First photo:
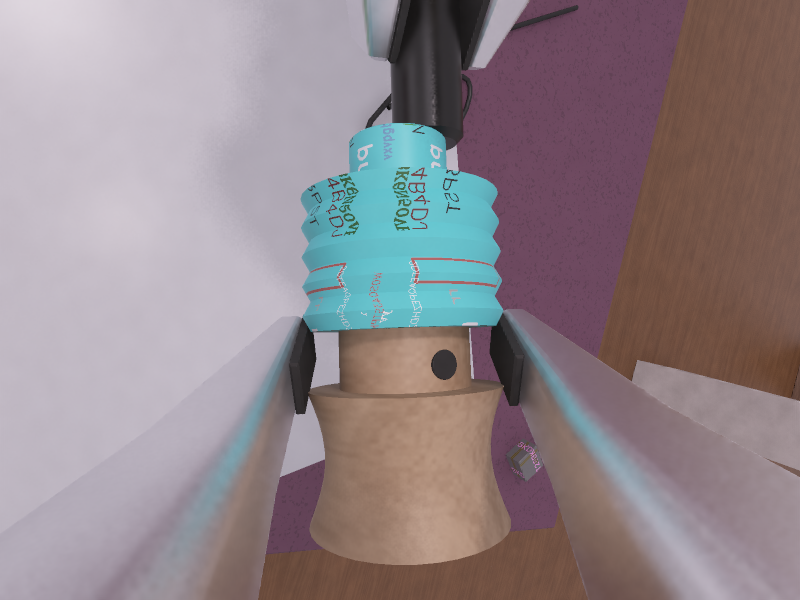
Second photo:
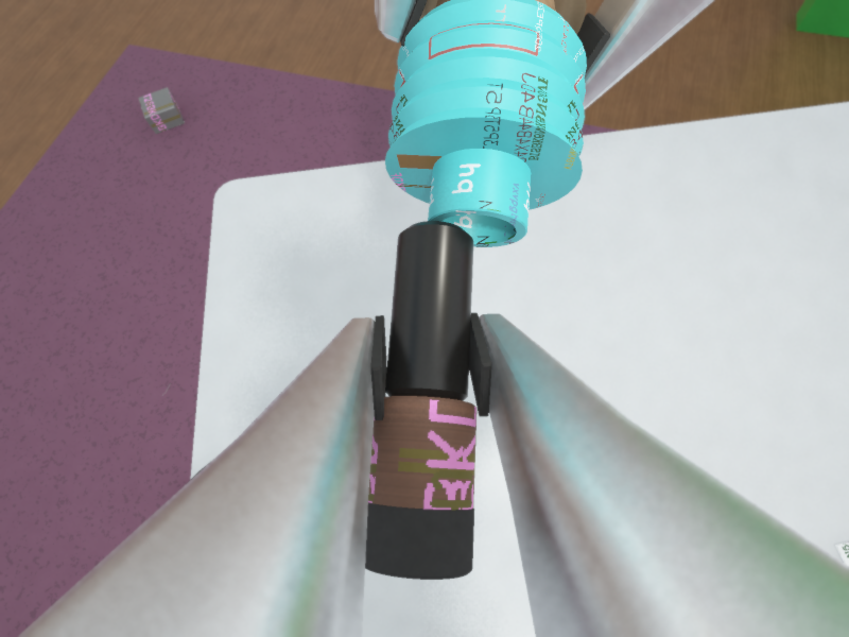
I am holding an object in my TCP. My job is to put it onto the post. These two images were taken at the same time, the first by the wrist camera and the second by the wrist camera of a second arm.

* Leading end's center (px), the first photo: (397, 143)
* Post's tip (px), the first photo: (428, 145)
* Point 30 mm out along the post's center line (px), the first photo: (431, 270)
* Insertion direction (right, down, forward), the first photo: [-0.03, -1.00, -0.01]
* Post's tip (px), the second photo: (436, 234)
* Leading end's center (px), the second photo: (476, 230)
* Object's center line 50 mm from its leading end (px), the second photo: (492, 35)
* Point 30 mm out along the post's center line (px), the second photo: (443, 120)
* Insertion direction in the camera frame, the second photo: [-0.06, 0.96, -0.27]
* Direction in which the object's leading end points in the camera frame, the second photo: [-0.10, 0.98, -0.20]
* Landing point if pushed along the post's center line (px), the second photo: (476, 234)
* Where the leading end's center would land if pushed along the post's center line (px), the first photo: (397, 139)

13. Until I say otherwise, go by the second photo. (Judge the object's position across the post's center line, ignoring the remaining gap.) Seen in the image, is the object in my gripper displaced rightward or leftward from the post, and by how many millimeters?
Rightward, 9.0 mm

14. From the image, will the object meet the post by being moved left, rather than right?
Yes

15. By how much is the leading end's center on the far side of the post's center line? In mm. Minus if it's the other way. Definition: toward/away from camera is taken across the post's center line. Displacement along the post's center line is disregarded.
-0.7

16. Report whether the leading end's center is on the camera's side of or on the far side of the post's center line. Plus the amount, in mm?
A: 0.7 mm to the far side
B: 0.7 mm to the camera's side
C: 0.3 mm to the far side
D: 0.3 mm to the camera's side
B

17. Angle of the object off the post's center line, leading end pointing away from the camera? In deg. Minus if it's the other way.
4

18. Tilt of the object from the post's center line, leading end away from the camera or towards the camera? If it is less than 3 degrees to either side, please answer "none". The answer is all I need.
Away

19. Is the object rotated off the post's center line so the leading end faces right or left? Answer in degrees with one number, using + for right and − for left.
-2

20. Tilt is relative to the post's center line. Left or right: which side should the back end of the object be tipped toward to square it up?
Left

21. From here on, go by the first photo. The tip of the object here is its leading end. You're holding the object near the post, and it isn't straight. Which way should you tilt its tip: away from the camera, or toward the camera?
toward
